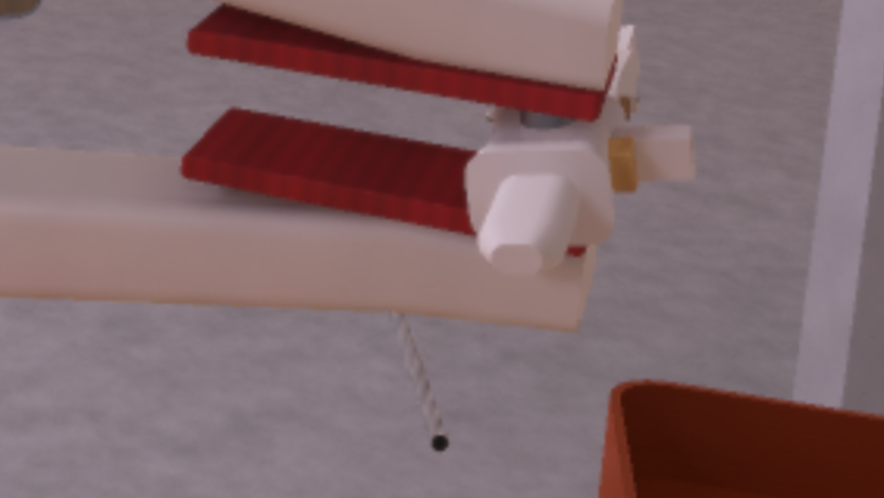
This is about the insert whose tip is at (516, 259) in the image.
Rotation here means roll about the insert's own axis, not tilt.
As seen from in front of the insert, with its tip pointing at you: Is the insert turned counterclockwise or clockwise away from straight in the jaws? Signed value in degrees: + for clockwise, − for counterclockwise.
-12
